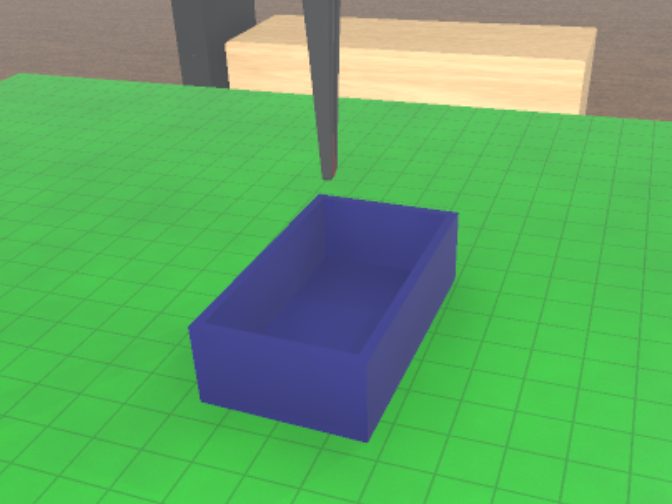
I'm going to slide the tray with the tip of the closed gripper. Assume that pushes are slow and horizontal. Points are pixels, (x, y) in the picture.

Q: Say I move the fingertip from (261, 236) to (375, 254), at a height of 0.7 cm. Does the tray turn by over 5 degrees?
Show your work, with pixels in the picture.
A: In the picture, it goes mostly right.
The center of mass is at (340, 308). Projected to the push's height, it's at (340, 320).
The push's line passes above the center of mass.
Pushing right, above the center of mass, turns it clockwise.
Answer: Yes.
